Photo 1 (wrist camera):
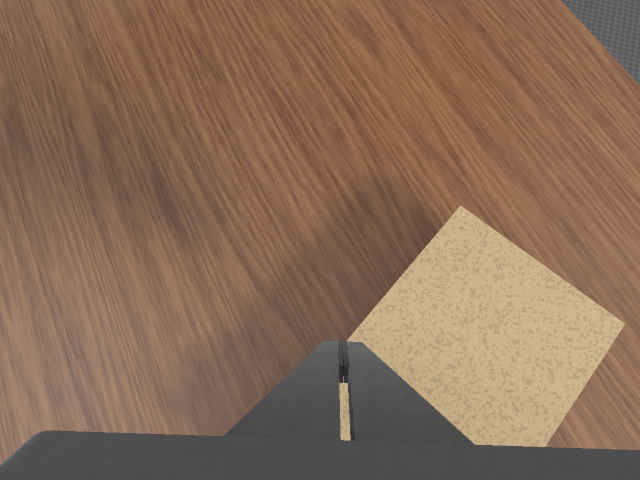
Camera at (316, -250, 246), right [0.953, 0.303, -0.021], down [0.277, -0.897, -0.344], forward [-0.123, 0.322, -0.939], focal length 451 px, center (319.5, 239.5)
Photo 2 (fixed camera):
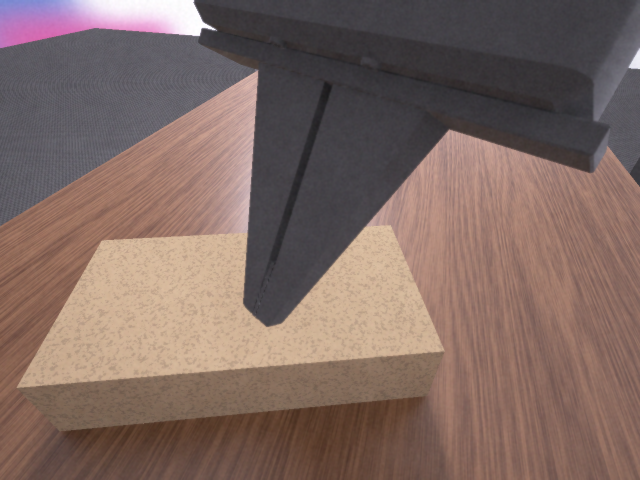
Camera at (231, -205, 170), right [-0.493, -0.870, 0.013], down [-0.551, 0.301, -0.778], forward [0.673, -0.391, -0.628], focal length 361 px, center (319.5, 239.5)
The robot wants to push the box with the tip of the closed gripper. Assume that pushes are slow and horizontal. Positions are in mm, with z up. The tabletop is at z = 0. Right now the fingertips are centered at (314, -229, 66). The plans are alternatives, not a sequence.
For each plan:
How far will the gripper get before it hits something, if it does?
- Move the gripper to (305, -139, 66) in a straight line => All the way
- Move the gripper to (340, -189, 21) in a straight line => About 40 mm
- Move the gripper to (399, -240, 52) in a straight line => All the way
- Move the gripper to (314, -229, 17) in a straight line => About 28 mm
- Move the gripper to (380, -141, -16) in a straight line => About 46 mm
